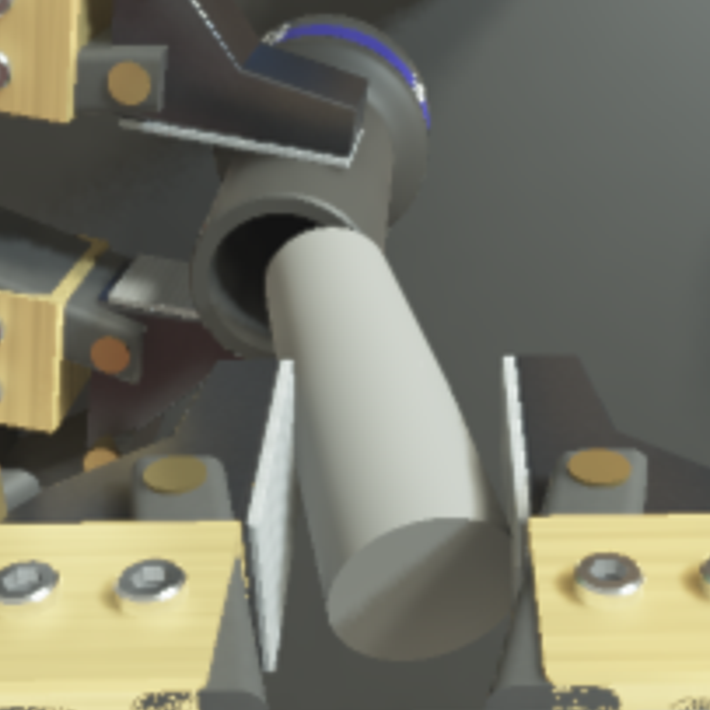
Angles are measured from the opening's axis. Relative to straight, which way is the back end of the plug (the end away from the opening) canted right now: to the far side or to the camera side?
Far side
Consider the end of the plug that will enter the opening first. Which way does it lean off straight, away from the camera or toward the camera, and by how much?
Toward the camera, 9°
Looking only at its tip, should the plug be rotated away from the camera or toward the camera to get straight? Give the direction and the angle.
Away from the camera, 9°
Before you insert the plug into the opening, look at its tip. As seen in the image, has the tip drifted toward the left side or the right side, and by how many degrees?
The left side, 17 degrees
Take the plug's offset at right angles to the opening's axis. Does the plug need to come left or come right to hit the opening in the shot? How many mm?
Left, 4 mm
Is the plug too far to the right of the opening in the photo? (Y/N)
Y
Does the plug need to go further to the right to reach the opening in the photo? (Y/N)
N
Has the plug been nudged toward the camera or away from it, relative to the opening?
Toward it
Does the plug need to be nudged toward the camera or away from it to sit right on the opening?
Away from it
